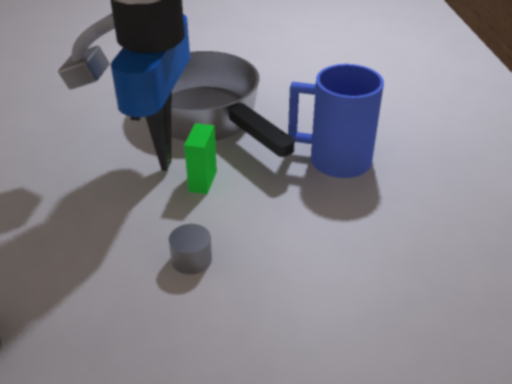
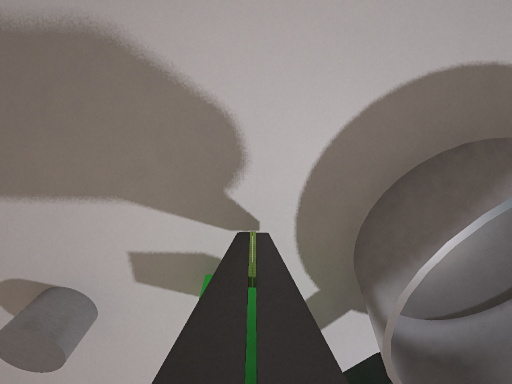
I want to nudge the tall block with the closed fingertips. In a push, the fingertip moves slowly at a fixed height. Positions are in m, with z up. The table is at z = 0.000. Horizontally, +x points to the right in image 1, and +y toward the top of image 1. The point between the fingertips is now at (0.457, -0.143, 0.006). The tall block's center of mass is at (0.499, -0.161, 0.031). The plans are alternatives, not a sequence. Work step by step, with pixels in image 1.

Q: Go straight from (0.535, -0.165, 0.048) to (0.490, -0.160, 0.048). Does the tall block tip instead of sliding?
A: Center of mass: (201, 159)
Path: (233, 148) to (192, 145)
The push is 0.048 m up, and the edge of the base is 0.011 m past the center of mass.
Tipping takes table friction over about 0.2, and most tables have more.
Answer: Yes

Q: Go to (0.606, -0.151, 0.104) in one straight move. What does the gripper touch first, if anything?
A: Path of the gripper's tip: (166, 167) to (301, 96)
Height above the table: 0.006 m to 0.104 m
After 0.037 m, a finger hits the tall block at (189, 135).
Answer: The tall block

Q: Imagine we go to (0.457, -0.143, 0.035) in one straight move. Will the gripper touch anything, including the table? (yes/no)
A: Path of the gripper's tip: (166, 167) to (164, 146)
Height above the table: 0.006 m to 0.035 m
Nothing is in the way.
Answer: no

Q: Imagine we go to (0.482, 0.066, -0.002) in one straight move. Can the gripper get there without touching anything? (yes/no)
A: Path of the gripper's tip: (166, 167) to (201, 80)
Height above the table: 0.006 m to -0.002 m
After 0.036 m, a finger hits the pan at (178, 108).
Answer: no
